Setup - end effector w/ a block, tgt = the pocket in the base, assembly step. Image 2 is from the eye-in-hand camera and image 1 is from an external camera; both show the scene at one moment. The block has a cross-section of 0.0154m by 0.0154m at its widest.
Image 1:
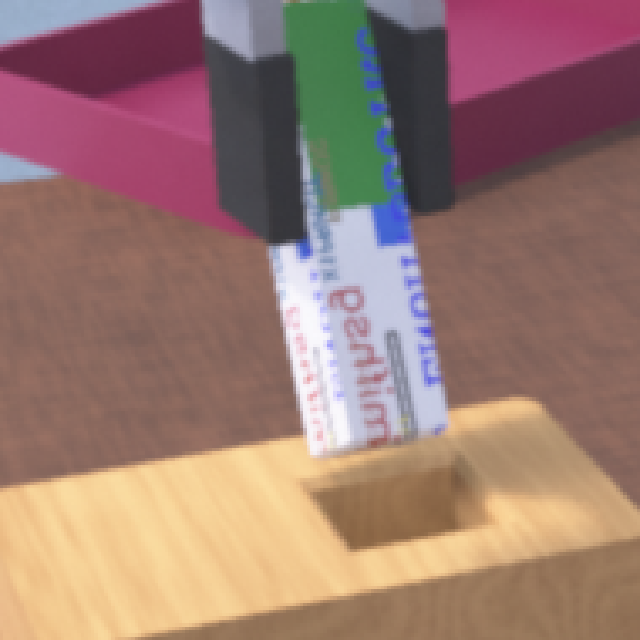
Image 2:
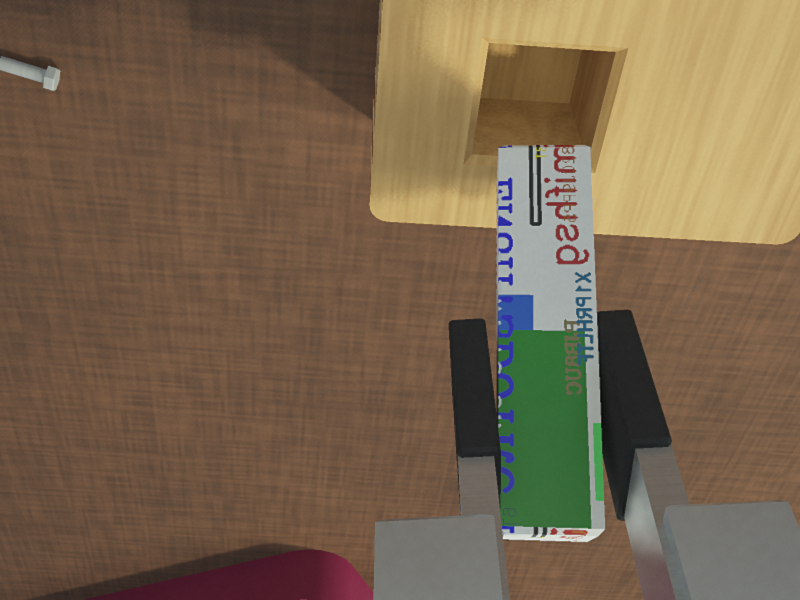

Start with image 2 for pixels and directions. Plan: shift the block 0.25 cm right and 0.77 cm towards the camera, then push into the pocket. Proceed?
No. Tilt the block's tail end 11 deg right and 28 deg towards the camera, pivoting on its tip. Turn it 9 deg clockwise, as seen from its tail end. Then make that move, and slide it straight in.
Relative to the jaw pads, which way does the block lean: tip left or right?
right
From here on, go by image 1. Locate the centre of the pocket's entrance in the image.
(405, 500)
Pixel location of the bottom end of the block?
(381, 447)
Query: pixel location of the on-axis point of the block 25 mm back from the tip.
(346, 276)
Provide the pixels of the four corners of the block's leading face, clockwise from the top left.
(320, 460), (355, 447), (442, 433), (405, 446)
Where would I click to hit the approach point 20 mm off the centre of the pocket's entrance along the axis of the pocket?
(398, 370)
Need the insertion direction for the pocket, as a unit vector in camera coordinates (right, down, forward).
[0.01, 0.88, 0.47]
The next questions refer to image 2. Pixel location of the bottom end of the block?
(540, 163)
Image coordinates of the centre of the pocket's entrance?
(541, 109)
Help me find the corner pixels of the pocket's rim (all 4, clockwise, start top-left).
(489, 46), (617, 55), (589, 165), (472, 158)
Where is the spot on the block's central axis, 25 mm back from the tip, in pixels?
(543, 296)
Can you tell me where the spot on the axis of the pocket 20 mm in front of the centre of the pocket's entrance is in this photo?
(558, 171)
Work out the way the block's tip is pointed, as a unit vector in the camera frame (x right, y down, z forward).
[0.04, -0.95, 0.32]
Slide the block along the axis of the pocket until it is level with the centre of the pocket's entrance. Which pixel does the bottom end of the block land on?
(537, 149)
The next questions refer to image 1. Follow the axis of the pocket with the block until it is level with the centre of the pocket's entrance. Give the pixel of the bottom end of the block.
(382, 477)
